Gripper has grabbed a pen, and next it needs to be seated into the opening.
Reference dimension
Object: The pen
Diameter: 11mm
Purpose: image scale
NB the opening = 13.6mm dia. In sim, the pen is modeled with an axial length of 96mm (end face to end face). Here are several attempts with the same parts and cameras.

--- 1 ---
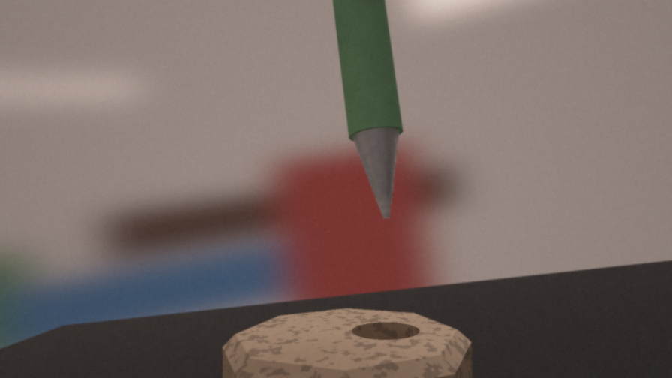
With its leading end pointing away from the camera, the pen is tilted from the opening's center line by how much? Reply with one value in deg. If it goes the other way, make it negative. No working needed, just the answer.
-6.0
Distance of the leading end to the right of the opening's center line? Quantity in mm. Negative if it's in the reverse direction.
1
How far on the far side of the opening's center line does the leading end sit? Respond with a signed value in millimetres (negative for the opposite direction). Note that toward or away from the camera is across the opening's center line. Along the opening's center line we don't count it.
-4
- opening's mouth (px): [385, 330]
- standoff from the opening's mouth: 23 mm

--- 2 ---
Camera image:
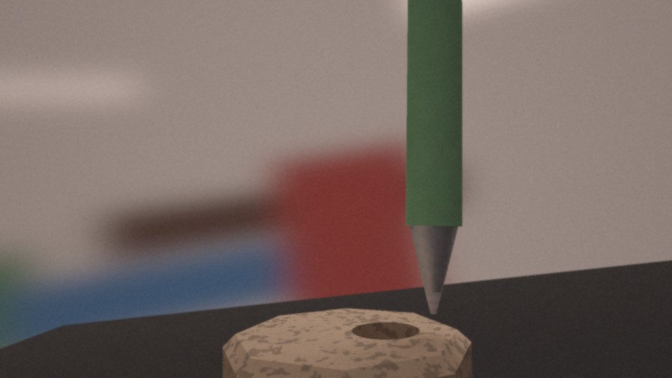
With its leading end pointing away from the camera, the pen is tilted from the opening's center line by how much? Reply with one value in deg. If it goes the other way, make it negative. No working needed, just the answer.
-2.1
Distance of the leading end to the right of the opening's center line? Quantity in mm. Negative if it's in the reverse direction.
9
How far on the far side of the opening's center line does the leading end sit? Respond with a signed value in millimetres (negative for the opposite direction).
-2
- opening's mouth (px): [385, 330]
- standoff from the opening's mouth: 4 mm

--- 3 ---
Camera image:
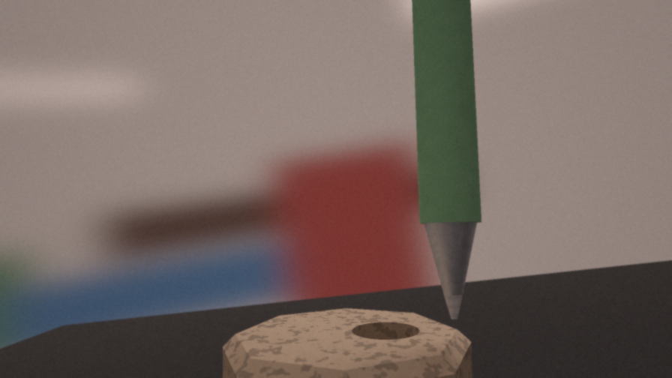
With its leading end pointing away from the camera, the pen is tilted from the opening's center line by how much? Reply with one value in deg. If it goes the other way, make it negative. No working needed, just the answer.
-3.5
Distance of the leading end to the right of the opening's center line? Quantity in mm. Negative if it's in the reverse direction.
13
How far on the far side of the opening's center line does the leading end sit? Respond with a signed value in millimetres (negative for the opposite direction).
-9
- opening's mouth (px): [385, 330]
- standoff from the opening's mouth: 4 mm

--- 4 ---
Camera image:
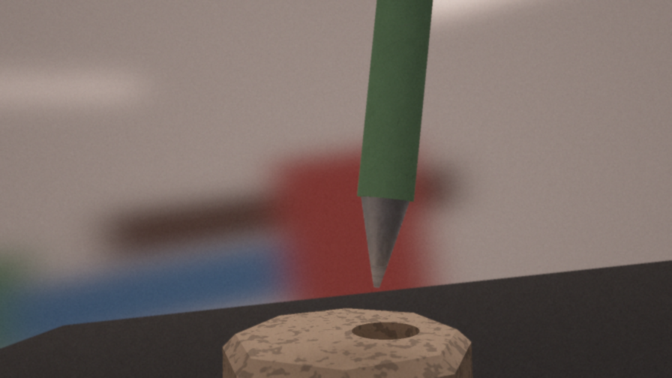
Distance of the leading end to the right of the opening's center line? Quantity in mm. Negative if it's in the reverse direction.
-1
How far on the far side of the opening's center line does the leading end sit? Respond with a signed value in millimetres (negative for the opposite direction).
-5
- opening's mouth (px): [385, 330]
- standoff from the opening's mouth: 9 mm

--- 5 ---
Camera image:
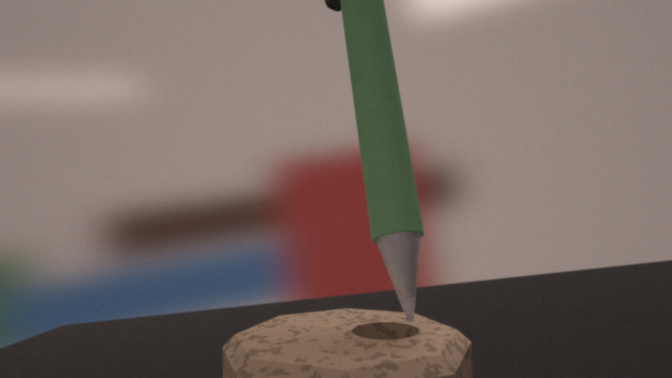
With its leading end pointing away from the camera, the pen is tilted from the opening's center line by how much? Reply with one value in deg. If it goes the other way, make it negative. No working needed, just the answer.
-16.7
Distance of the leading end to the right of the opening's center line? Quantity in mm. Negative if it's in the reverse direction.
5
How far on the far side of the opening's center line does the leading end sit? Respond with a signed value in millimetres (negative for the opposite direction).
-1
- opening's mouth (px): [385, 330]
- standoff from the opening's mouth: 2 mm

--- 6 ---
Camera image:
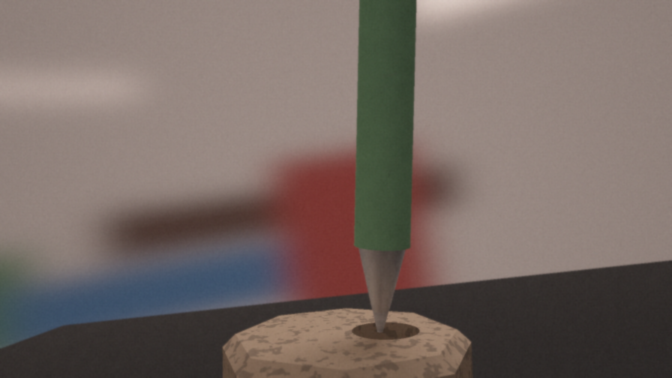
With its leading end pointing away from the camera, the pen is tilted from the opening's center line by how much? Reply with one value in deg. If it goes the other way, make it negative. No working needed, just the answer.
4.8
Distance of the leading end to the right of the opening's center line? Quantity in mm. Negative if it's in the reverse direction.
-1
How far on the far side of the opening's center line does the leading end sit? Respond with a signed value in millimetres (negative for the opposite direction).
-2
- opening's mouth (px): [385, 330]
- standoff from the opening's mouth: 0 mm

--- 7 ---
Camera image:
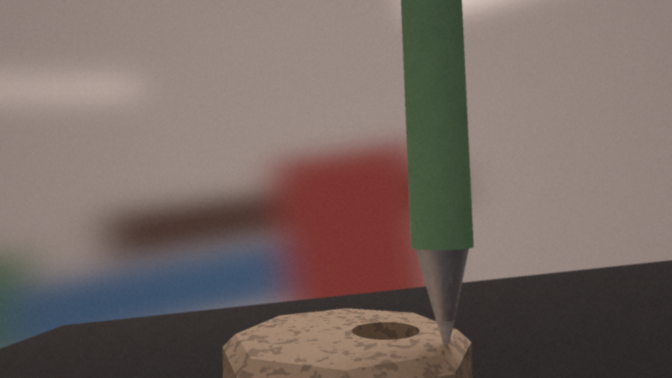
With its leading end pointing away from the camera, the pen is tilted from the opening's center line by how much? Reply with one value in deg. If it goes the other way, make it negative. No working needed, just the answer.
0.1
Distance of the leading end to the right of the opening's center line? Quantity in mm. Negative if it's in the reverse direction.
11
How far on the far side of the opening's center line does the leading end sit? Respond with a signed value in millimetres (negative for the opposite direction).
-9
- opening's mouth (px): [385, 330]
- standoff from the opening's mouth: 0 mm

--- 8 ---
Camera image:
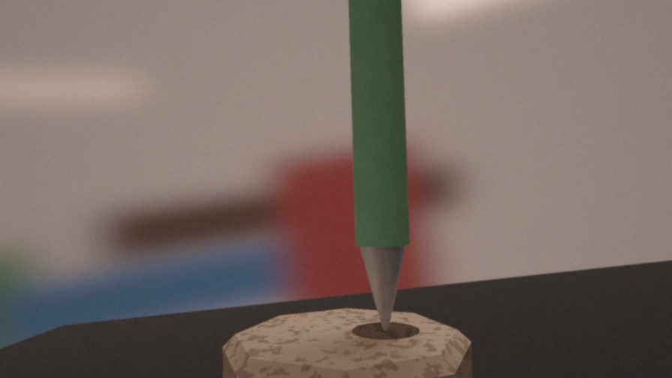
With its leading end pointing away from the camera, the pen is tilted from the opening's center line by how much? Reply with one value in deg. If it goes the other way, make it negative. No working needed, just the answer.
0.0
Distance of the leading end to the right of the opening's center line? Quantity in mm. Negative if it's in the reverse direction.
0
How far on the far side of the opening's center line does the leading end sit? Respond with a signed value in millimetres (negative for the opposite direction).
0
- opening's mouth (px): [385, 330]
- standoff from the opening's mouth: 0 mm
